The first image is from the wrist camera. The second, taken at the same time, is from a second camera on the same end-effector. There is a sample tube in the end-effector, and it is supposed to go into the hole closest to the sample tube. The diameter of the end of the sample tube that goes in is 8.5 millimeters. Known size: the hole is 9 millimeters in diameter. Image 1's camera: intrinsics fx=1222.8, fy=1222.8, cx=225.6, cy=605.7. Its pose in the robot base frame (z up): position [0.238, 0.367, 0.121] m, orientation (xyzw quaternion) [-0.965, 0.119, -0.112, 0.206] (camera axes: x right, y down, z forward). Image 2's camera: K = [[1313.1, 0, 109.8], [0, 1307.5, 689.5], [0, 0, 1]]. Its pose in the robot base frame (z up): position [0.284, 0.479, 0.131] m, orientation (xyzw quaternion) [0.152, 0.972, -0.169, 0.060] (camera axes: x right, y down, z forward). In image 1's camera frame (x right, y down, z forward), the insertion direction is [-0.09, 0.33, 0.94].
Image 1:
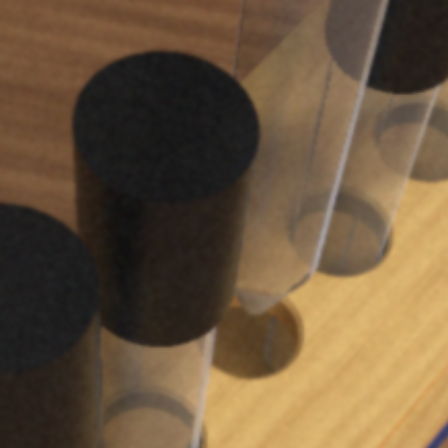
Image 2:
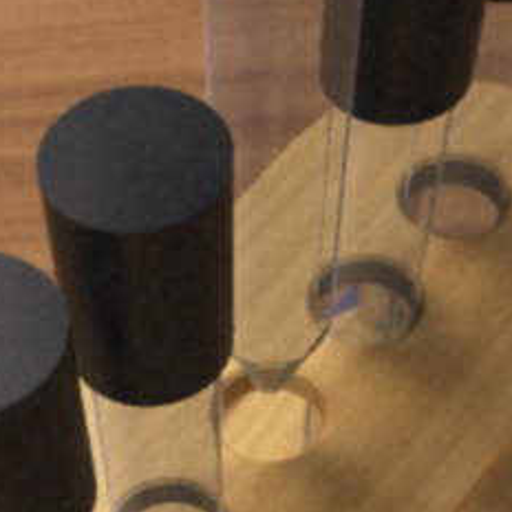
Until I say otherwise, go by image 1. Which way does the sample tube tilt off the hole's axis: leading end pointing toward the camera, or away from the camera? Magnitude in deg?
0.0°

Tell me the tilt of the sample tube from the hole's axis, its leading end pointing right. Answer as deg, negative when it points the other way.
0.0
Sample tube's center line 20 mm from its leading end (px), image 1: [286, 138]
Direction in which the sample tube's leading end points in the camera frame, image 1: [-0.09, 0.33, 0.94]
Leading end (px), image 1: [254, 303]
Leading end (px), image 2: [269, 382]
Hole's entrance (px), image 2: [270, 410]
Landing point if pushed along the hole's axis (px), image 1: [249, 328]
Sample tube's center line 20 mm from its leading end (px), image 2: [276, 185]
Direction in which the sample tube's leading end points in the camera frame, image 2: [0.09, 0.41, 0.91]
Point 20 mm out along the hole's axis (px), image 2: [277, 227]
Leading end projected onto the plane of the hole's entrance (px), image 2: [268, 412]

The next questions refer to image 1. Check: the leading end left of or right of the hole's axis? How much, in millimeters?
0.2 mm right

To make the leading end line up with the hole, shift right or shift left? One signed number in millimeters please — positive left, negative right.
0.2
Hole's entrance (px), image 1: [247, 330]
